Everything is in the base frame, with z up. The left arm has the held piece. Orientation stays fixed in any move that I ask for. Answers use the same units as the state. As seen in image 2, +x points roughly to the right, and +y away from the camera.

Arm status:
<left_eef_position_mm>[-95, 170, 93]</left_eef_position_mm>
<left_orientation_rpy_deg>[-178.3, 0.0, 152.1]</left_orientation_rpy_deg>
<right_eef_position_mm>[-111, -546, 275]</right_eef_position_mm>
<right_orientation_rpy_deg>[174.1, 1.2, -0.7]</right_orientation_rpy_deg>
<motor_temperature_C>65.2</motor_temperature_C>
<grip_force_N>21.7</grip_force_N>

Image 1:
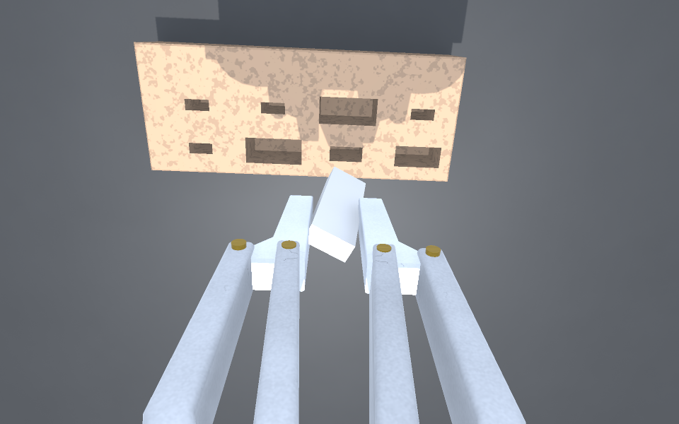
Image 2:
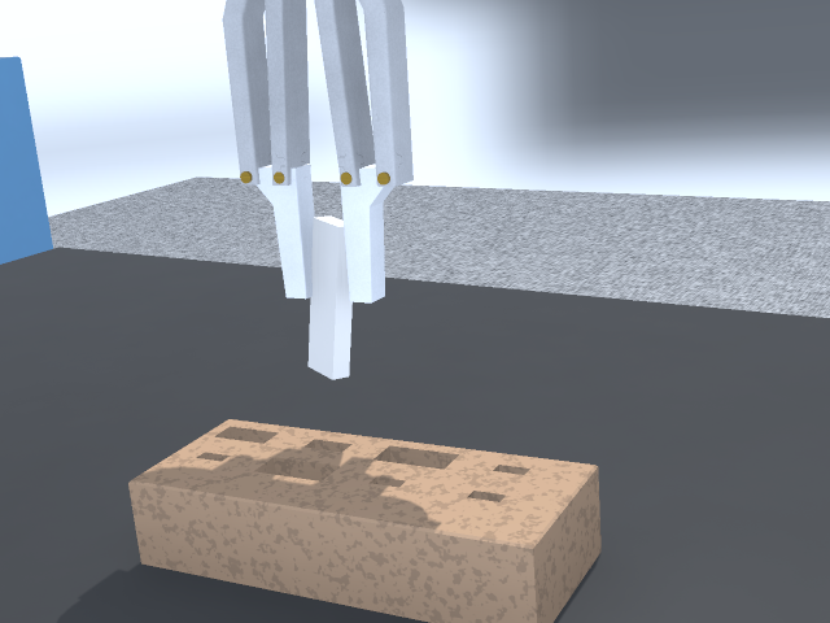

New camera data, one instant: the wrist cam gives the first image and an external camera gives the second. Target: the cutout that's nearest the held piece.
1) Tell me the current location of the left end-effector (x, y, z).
[-95, 170, 93]
